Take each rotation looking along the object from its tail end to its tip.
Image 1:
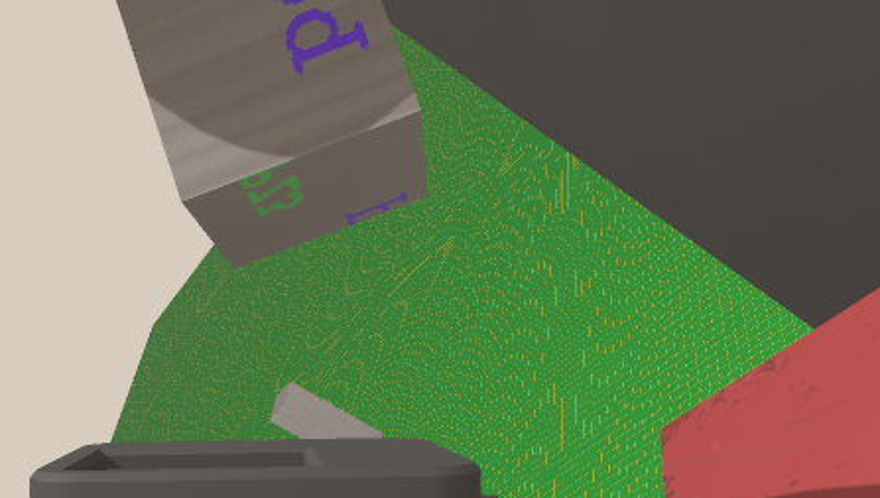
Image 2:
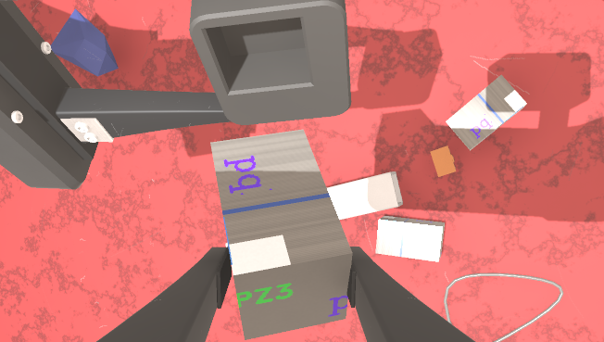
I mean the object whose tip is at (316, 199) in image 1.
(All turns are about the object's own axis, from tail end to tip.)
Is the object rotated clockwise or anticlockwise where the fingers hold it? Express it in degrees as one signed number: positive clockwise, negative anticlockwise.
-2
